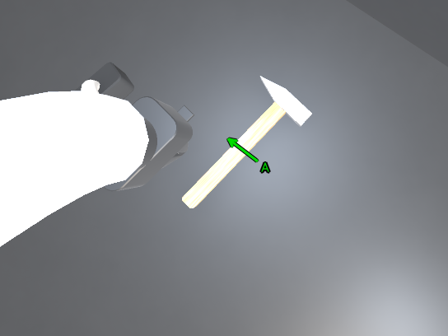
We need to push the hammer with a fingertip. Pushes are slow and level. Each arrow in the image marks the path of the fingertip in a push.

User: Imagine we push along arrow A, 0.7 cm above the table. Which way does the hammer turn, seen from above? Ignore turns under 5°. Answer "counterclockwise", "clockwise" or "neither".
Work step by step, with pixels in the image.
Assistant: The push goes from [256, 160] to [228, 139].
In the image, it goes mostly left.
The center of mass is at [281, 109].
The push's line passes below the center of mass.
Pushing left, below the center of mass, turns it clockwise.
Answer: clockwise
